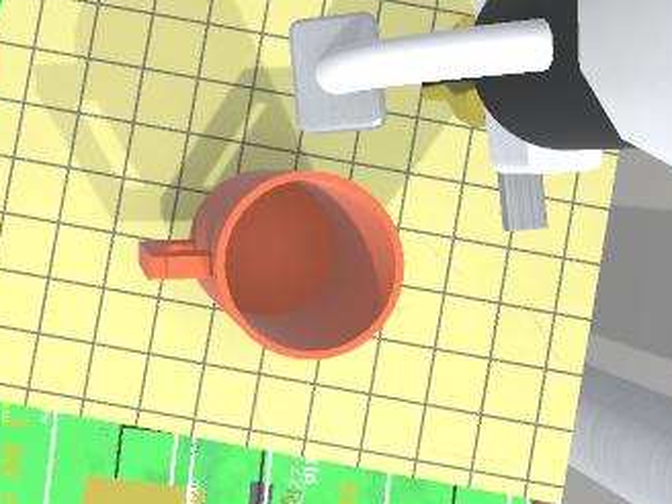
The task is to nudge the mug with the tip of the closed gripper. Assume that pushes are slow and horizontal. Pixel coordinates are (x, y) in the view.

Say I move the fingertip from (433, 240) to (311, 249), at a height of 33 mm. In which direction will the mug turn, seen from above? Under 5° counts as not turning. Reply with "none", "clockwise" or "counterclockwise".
none

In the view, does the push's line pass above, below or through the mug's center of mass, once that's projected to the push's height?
Through it

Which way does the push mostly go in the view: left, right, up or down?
left
